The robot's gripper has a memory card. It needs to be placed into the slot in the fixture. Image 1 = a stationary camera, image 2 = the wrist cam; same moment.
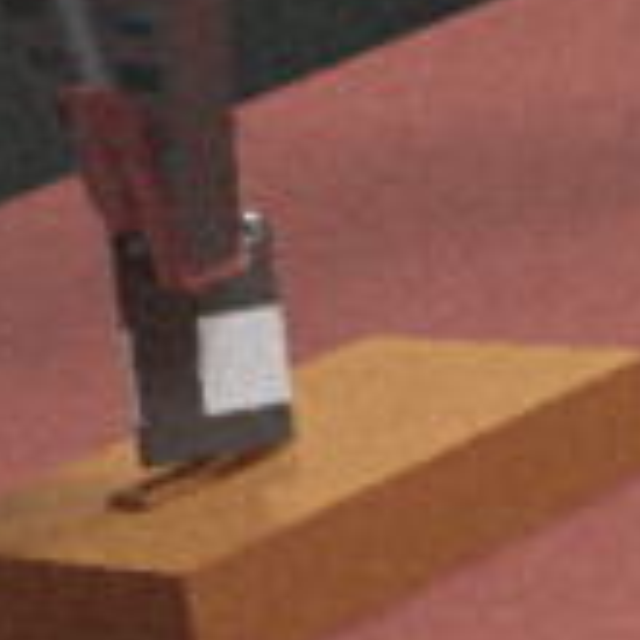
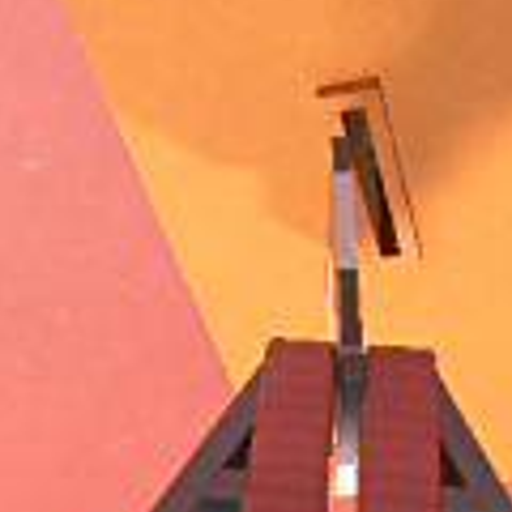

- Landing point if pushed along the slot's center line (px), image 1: (221, 465)
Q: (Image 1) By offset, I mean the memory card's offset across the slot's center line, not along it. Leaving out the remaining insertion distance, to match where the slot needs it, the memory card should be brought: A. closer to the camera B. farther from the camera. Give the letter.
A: B
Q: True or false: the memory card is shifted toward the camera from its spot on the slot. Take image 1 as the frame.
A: True
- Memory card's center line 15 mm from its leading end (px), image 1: (205, 347)
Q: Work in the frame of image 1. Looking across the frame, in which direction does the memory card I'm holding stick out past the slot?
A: To the right.
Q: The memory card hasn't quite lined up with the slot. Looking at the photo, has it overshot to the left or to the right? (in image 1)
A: It has overshot to the right.
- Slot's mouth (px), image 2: (372, 187)
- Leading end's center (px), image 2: (336, 203)
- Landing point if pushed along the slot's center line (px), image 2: (337, 194)
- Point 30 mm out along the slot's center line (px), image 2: (372, 384)
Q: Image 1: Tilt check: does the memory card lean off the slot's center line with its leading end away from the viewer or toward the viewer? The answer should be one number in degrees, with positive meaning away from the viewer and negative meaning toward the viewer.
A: -7
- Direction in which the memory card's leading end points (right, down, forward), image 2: [0.01, -0.74, 0.67]
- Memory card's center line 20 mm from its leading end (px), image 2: (344, 341)
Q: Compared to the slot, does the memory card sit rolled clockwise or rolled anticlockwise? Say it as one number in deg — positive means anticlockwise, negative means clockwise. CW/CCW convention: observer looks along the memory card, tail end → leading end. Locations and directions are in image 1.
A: -14
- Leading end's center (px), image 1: (219, 454)
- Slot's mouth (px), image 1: (197, 463)
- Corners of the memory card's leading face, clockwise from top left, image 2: (330, 134), (349, 134), (342, 263), (325, 263)
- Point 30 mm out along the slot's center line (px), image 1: (153, 254)
